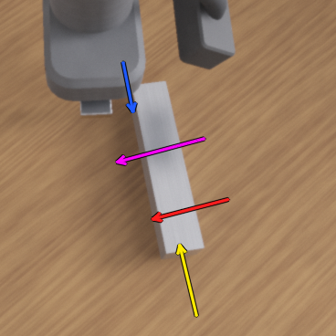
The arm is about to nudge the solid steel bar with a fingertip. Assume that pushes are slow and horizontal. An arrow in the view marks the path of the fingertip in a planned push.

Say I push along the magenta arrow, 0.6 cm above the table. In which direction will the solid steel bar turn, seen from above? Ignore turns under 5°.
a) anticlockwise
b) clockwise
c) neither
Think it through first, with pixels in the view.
The push goes from (203, 138) to (117, 162).
In the view, it goes mostly left.
The center of mass is at (163, 167).
The push's line passes above the center of mass.
Pushing left, above the center of mass, turns it counterclockwise.
Answer: a
